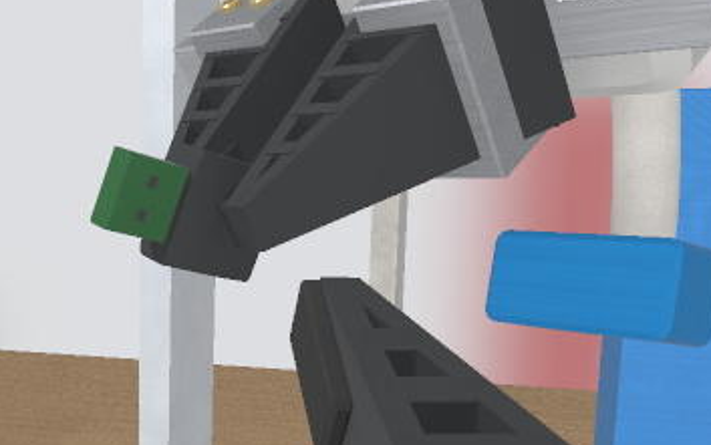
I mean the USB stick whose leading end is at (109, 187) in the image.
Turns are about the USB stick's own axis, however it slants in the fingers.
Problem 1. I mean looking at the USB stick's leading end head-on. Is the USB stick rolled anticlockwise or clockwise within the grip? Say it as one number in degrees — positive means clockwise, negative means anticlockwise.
14.4

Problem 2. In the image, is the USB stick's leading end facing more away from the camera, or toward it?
toward

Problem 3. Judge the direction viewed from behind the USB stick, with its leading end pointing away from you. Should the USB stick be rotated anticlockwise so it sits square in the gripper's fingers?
no
